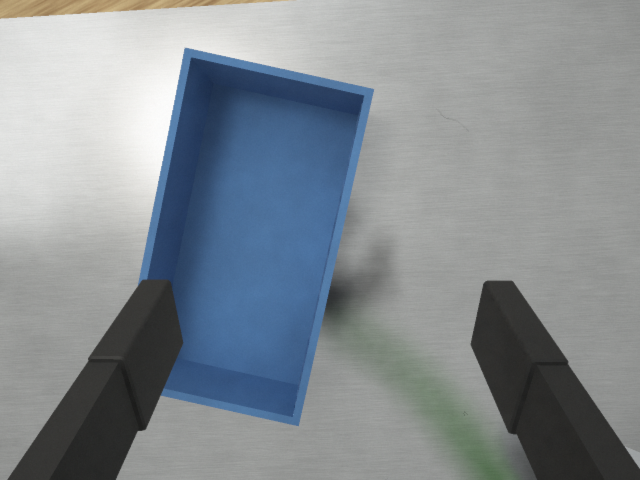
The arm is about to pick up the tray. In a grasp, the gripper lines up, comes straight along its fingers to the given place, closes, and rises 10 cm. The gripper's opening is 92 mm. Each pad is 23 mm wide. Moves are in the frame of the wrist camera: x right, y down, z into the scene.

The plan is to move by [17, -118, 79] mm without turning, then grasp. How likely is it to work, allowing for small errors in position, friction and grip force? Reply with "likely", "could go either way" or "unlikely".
unlikely
